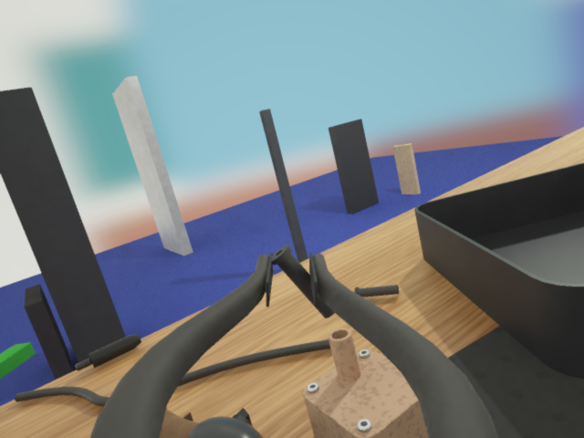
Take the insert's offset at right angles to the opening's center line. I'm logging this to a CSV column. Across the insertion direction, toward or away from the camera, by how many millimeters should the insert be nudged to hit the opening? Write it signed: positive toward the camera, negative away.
-15.5
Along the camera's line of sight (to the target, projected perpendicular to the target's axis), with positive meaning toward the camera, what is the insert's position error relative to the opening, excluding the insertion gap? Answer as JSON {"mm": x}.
{"mm": 15.5}
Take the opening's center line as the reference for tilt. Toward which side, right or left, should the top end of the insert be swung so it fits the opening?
right
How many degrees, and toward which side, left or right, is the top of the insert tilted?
25 degrees, left
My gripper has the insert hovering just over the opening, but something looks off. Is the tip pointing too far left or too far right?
Too far right.
